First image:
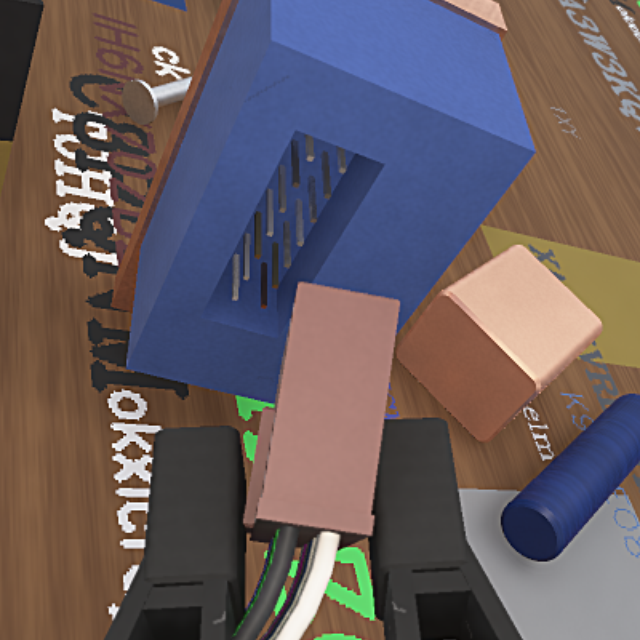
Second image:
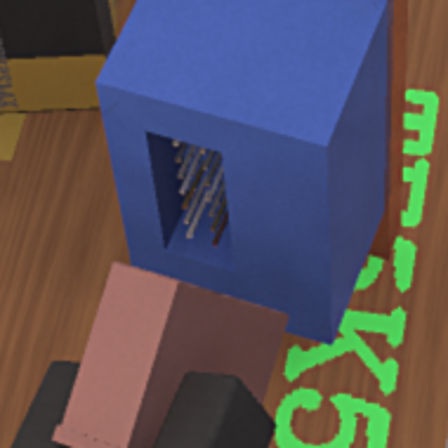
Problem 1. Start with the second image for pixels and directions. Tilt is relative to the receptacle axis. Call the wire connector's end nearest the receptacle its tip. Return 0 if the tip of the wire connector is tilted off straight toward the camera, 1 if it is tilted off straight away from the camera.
0
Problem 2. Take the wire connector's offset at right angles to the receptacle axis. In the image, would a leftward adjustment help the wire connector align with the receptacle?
Yes
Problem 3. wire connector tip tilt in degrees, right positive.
-7
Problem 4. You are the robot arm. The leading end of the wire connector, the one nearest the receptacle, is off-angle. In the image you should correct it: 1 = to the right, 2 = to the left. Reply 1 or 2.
1
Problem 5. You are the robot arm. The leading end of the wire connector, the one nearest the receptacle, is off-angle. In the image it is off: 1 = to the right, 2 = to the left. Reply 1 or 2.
2
